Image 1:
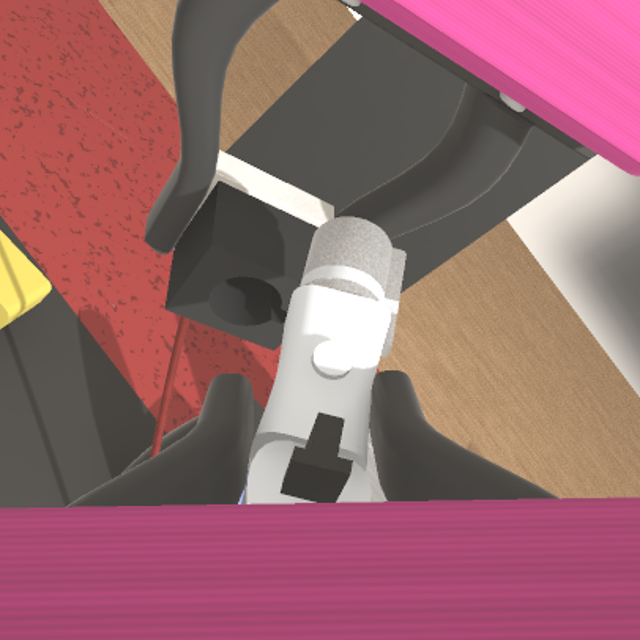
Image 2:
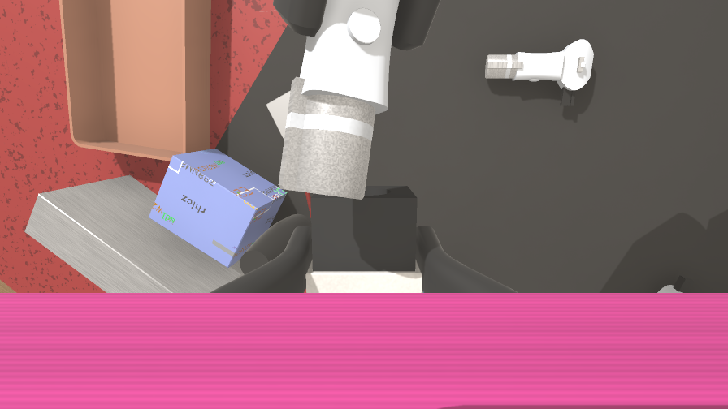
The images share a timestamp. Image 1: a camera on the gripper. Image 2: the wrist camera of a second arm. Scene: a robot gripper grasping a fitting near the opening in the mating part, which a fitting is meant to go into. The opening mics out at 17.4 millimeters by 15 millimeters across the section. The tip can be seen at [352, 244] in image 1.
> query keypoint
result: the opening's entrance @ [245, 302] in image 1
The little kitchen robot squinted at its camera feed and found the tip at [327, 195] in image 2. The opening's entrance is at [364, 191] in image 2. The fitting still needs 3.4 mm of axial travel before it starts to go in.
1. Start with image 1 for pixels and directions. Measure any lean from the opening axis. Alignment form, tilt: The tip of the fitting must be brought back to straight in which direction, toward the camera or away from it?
The tip must be brought back 4° away from the camera.

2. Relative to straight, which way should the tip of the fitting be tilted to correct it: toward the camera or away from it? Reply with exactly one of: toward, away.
away

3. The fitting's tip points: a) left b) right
b

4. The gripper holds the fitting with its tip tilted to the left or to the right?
The tip is tilted to the right.

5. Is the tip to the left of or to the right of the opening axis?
Right

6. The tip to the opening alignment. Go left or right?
Left

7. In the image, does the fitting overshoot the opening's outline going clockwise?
No.

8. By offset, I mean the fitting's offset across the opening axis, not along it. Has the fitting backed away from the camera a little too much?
No

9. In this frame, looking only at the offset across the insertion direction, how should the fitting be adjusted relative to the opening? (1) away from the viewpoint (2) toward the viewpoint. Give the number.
1

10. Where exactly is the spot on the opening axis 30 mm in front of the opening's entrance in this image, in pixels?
[238, 426]

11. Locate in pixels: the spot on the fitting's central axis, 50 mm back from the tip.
[298, 497]

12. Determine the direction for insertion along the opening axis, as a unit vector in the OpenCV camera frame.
[-0.01, -0.76, 0.65]

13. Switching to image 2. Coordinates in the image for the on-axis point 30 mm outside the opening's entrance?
[364, 77]

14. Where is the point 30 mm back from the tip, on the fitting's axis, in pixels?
[347, 47]

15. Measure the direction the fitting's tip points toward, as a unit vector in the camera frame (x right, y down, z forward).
[-0.13, 0.99, 0.02]

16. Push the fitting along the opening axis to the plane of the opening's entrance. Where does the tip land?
[328, 211]

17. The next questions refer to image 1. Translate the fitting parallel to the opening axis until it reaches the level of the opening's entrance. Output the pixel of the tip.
[351, 231]
